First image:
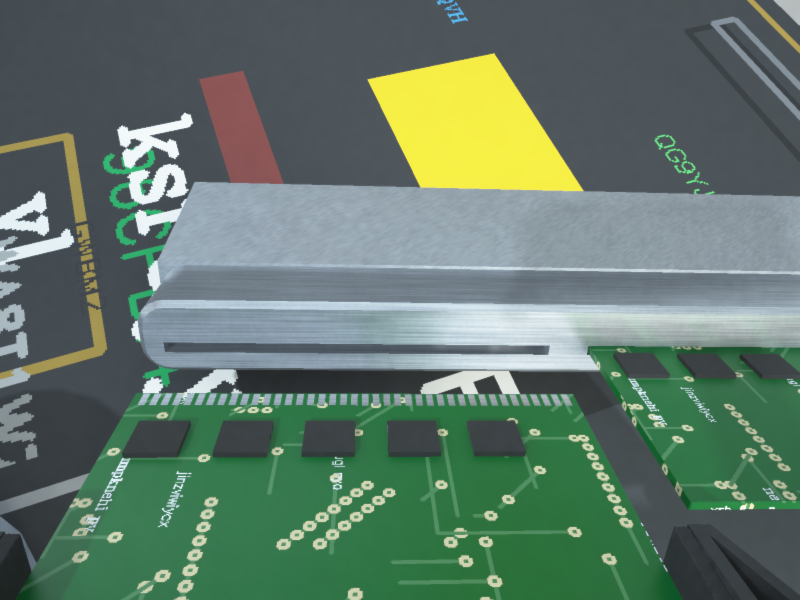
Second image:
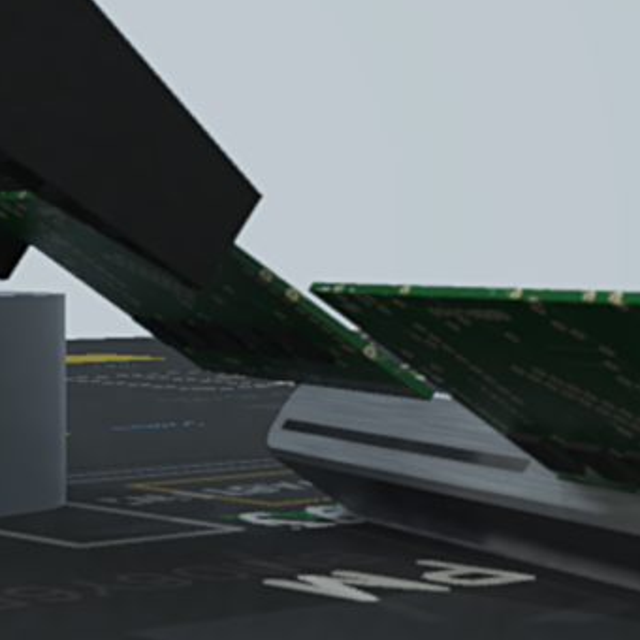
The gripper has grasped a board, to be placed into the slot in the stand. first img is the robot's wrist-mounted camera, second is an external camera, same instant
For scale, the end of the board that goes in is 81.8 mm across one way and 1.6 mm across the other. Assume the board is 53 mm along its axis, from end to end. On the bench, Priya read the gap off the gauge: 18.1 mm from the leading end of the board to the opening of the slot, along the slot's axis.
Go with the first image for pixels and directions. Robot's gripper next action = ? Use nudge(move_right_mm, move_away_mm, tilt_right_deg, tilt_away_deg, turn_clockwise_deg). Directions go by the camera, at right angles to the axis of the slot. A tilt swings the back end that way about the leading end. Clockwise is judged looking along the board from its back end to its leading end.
nudge(0.1, 0.1, 0, 0, 0)
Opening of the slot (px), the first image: [360, 348]
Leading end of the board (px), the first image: [359, 396]
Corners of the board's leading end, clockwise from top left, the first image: [147, 392], [562, 393], [561, 400], [148, 399]
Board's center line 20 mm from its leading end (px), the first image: [358, 467]
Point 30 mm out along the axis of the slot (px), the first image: [359, 436]
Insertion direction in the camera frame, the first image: [-0.05, -0.43, 0.90]
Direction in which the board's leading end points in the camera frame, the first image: [-0.05, -0.43, 0.90]
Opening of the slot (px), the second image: [391, 442]
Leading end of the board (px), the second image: [308, 381]
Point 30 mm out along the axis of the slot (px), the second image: [251, 340]
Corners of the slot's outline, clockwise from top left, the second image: [289, 418], [527, 459], [519, 472], [282, 429]
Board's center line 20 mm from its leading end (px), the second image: [213, 311]
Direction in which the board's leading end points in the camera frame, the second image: [0.79, 0.57, 0.24]
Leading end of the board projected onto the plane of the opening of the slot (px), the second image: [391, 442]
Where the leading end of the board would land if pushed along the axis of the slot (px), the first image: [359, 348]
